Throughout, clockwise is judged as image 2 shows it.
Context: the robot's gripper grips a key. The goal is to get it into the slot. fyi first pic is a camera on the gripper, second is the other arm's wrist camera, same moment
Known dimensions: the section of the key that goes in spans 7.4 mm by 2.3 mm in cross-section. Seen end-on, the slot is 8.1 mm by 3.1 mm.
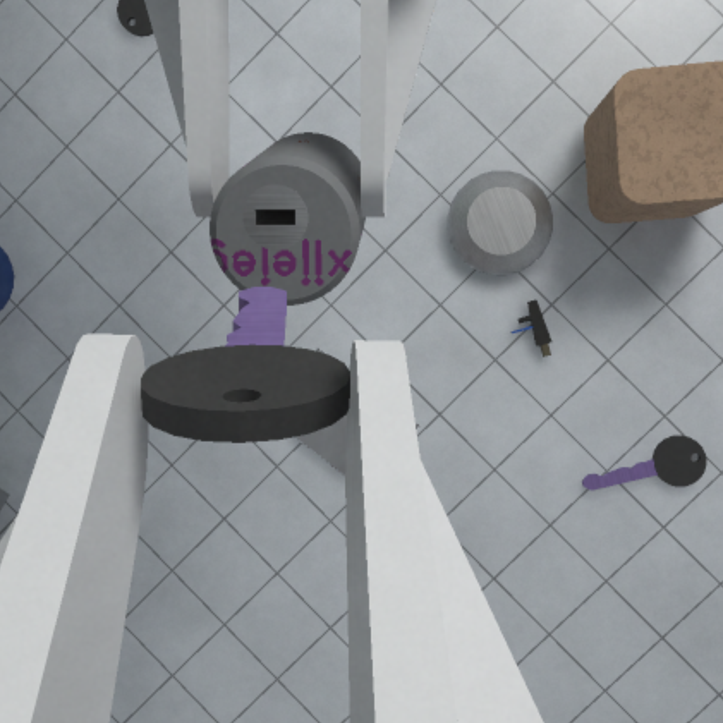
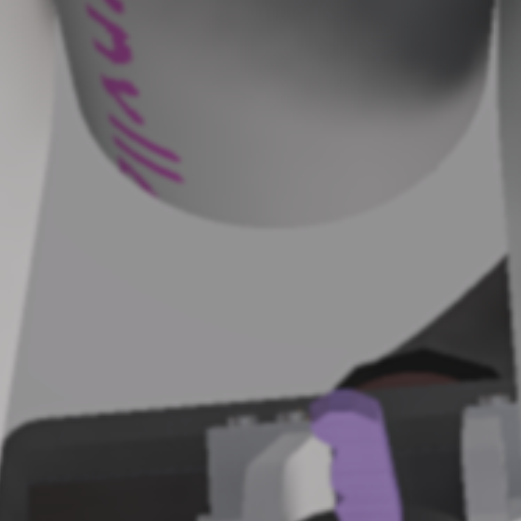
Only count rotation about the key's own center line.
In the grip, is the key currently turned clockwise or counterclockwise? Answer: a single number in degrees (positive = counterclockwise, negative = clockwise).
-2
